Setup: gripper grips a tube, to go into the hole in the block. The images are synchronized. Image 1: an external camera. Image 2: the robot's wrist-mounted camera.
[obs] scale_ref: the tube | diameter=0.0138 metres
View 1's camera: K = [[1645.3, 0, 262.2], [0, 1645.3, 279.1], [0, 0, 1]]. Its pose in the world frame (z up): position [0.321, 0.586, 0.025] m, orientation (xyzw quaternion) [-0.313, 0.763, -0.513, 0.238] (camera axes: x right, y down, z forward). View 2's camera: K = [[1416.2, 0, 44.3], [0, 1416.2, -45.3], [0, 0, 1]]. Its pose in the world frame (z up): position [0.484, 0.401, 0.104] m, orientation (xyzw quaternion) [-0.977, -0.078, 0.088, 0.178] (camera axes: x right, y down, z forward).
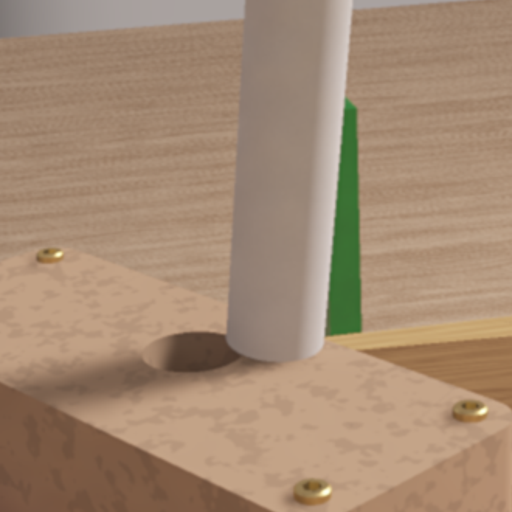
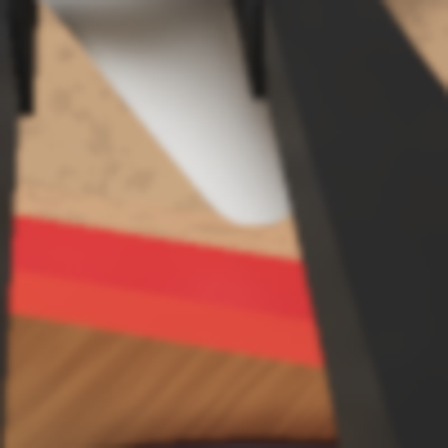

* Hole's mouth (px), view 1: [193, 351]
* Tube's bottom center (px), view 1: [274, 339]
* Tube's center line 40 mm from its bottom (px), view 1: [293, 67]
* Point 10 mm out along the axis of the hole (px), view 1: [188, 285]
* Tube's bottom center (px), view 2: [255, 168]
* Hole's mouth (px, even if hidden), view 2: [323, 106]
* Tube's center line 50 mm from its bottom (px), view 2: [182, 49]
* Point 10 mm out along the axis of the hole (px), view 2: [326, 84]
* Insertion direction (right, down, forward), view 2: [0.14, 0.36, 0.92]
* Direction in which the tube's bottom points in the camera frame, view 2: [0.26, 0.35, 0.90]
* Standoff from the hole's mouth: 0.9 mm
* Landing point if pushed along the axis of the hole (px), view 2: [255, 169]
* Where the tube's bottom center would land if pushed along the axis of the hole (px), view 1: [274, 345]

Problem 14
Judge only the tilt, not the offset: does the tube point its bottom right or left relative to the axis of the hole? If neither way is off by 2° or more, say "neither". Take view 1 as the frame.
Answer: Left

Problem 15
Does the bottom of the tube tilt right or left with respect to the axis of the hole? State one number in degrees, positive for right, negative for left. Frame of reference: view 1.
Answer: -6

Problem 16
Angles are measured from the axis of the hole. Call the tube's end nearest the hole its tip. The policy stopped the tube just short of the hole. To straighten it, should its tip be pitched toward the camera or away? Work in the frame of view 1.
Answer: Its tip should be pitched toward the camera.

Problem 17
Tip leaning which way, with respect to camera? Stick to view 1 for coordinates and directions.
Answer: Away from the camera.

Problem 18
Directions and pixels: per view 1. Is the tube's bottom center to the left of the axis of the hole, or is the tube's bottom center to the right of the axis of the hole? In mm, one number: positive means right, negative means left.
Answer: 11.6

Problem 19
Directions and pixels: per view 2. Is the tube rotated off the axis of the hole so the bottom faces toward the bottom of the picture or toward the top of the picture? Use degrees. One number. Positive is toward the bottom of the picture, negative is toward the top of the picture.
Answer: 0

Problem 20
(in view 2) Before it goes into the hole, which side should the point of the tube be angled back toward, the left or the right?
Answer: It should be angled back toward the left.

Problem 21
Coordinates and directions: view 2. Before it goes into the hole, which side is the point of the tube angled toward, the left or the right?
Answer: It's angled toward the right.
